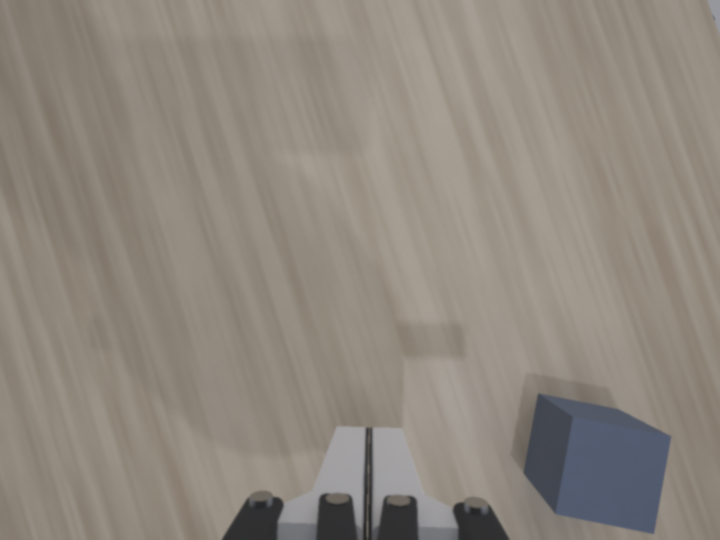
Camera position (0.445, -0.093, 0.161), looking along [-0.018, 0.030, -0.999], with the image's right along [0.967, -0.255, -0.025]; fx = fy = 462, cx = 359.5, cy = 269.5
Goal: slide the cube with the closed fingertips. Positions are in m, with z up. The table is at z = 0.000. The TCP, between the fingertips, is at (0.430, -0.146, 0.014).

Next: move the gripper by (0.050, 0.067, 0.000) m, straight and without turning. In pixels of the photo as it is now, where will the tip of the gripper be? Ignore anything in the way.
(465, 211)

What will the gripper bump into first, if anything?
Nothing
